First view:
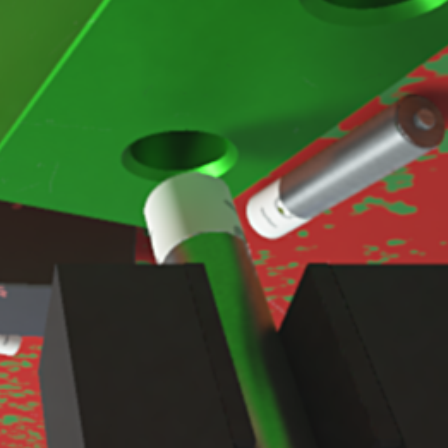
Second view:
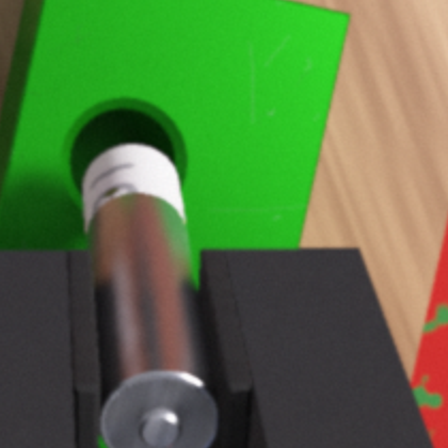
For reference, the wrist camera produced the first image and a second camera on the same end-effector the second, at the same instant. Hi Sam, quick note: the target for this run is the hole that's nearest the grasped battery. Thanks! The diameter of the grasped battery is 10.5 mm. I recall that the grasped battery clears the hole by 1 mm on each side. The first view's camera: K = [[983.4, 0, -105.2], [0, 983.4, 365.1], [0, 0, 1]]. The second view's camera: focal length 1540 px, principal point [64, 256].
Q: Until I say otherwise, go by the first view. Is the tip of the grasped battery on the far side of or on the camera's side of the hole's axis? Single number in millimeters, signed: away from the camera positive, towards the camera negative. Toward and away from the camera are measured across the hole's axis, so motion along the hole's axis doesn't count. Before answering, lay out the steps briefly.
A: Tip at [186, 203], hole at [178, 157]
Gap along the axis ≈ 7.6 mm
Pushed straight in, it lands at [188, 149]
Its miss has a component of 8.5 px towards the camera
Scale that way ≈ 3.62 px/mm
Offset = 8.5 / 3.62 = 2.3 mm
=> -2.3
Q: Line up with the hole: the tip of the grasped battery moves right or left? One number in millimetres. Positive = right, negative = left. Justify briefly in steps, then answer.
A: Tip at [186, 203], hole at [178, 157]
Gap along the axis ≈ 7.6 mm
Pushed straight in, it lands at [188, 149]
Its miss has a component of 9.5 px right
Scale that way ≈ 8.01 px/mm
Offset = 9.5 / 8.01 = 1.2 mm
=> -1.2
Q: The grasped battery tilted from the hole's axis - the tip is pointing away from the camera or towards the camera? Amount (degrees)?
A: Away, 24 degrees
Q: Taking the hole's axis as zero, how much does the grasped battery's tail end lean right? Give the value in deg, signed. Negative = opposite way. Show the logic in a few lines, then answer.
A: Tip at [186, 203]
30 mm back along its center line: [240, 385]
If it were straight, that would be at [180, 434]
The difference has a component of 55.4 px right
At about 9.29 px/mm, that's 55.4 / 9.29 = 6.0 mm
Its tail end leans asin(6.0 / 30) = 12° that way, so its tip points left
=> 12
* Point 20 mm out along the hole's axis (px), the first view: [174, 301]
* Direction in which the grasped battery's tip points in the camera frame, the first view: [0.00, -0.76, 0.65]
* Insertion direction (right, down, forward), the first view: [0.10, -0.96, 0.25]
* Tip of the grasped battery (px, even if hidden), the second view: [130, 186]
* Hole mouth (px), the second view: [124, 161]
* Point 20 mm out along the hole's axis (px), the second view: [154, 164]
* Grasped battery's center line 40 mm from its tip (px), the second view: [156, 396]
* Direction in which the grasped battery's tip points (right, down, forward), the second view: [-0.02, -0.50, 0.86]
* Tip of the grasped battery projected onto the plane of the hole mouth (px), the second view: [119, 184]
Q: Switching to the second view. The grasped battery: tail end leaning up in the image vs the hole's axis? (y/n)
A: No
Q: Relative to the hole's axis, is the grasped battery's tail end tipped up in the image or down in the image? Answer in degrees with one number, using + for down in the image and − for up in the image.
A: 26
